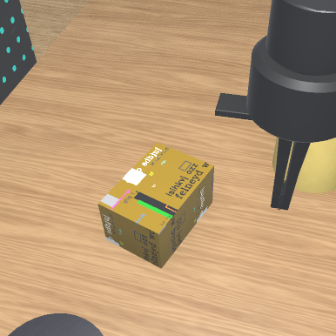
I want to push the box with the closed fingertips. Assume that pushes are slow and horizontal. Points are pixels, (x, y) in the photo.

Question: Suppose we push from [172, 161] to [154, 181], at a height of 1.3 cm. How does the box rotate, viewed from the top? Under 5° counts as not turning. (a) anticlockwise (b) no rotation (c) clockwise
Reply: a
